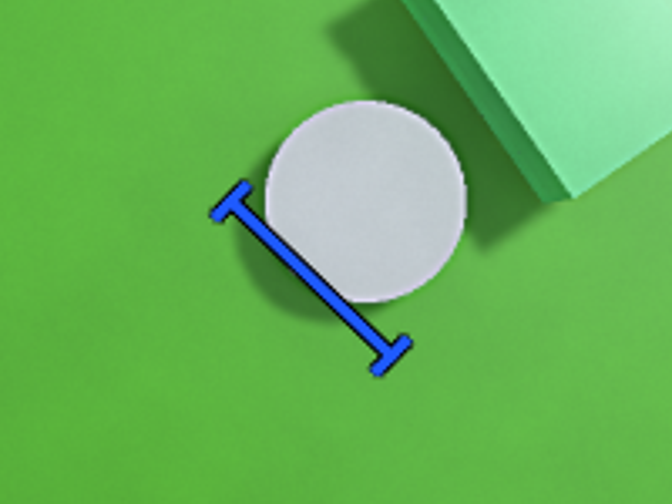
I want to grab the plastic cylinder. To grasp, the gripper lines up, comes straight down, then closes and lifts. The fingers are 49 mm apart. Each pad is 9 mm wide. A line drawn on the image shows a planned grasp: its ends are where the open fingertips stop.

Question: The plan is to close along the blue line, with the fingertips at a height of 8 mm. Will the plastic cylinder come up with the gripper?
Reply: No.
